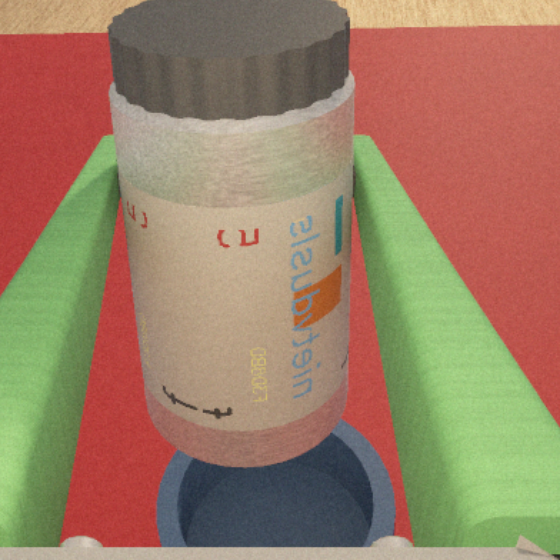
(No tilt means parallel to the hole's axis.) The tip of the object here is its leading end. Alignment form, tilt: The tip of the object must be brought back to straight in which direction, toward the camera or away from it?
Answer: The tip must be brought back 6° away from the camera.

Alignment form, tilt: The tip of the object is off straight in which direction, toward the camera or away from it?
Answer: The tip is off straight by 6° toward the camera.

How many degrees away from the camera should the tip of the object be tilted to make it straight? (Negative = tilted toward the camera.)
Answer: 6°

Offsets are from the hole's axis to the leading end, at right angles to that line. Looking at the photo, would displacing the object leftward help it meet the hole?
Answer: No

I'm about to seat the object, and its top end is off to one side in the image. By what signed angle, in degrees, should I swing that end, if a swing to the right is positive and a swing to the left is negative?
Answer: -2°

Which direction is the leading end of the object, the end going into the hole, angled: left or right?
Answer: left

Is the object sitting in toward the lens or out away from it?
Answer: out

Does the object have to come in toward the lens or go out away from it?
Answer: in
